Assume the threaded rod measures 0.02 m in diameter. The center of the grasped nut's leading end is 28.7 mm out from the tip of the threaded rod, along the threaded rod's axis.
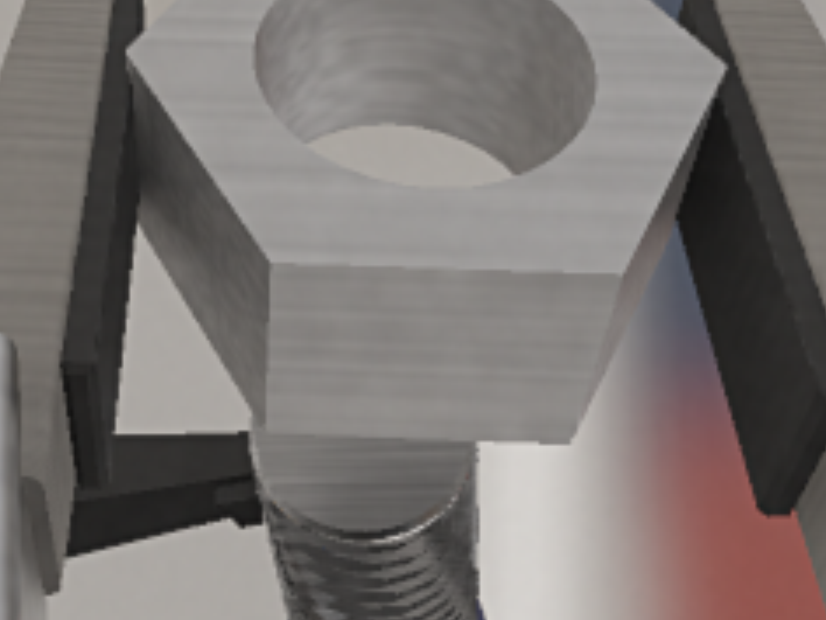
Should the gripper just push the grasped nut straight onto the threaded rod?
No. Tilt the grasped nut's rear end 7° left and 3° towards the camera, pivoting on its leading end. Move the grasped nut 4.5 mm left and 1.2 mm away from the camera. Then push it straight on.
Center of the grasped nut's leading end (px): (399, 234)
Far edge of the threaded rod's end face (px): (352, 334)
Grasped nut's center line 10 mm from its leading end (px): (412, 136)
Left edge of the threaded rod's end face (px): (254, 433)
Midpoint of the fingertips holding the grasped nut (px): (402, 50)
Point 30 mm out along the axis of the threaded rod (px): (333, 213)
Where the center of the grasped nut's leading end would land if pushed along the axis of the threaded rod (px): (414, 437)
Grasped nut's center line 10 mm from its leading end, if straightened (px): (392, 141)
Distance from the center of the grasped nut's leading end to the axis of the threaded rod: 4.6 mm
